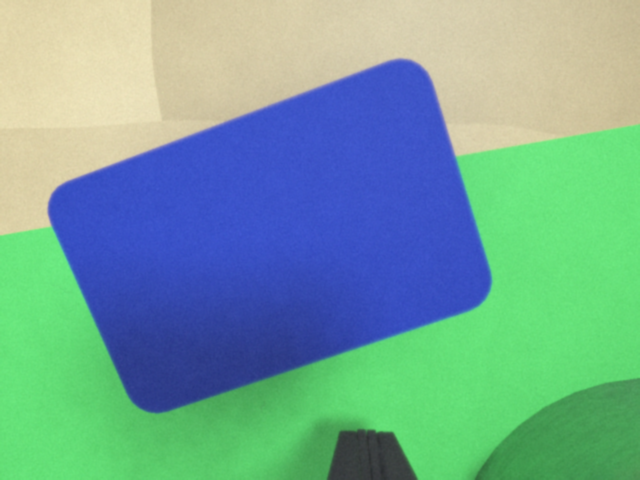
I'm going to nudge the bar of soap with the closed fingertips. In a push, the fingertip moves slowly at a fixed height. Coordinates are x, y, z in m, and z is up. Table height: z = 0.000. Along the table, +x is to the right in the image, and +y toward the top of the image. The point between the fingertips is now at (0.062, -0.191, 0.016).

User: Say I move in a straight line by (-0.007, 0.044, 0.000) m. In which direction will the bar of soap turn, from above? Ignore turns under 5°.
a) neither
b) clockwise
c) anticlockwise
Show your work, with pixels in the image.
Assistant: The push goes from (364, 453) to (333, 268).
In the image, it goes mostly up.
The center of mass is at (277, 238).
The push's line passes right of the center of mass.
Pushing up, right of the center of mass, turns it counterclockwise.
Answer: c
